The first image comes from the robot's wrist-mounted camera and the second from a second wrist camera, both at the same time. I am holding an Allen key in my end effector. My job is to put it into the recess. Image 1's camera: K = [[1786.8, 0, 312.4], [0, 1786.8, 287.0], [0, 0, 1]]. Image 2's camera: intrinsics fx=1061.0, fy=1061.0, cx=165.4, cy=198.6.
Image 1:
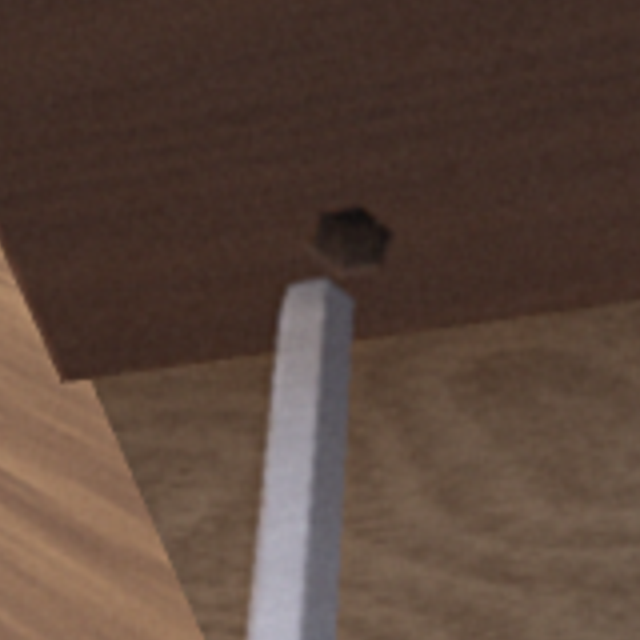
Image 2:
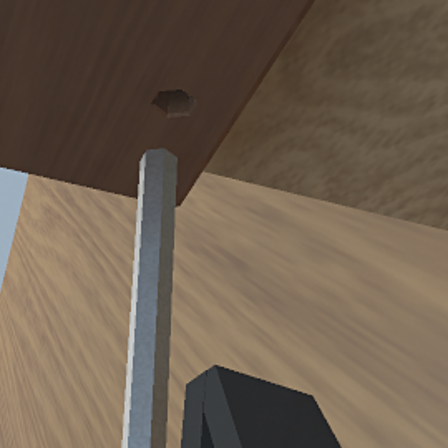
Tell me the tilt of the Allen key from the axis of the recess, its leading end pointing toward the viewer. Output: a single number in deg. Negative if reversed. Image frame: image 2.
-3
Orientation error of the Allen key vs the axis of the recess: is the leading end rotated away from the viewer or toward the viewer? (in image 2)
Away
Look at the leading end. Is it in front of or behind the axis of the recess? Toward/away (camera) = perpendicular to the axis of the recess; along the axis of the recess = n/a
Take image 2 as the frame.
Behind
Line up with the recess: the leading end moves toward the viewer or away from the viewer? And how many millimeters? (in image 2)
Toward, 0.7 mm
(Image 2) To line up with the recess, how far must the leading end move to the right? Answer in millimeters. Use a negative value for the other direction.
1.3
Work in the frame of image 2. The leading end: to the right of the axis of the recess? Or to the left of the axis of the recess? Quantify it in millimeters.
Left, 1.3 mm
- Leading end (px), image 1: (317, 305)
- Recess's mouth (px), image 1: (350, 242)
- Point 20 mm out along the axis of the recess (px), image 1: (315, 462)
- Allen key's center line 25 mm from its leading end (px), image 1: (291, 626)
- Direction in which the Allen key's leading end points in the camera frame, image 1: [0.05, -0.59, 0.80]
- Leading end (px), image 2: (158, 157)
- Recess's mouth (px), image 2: (174, 103)
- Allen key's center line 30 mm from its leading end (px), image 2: (146, 396)
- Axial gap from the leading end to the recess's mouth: 7.5 mm
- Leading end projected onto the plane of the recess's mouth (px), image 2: (162, 106)
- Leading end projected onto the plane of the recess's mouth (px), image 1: (330, 230)
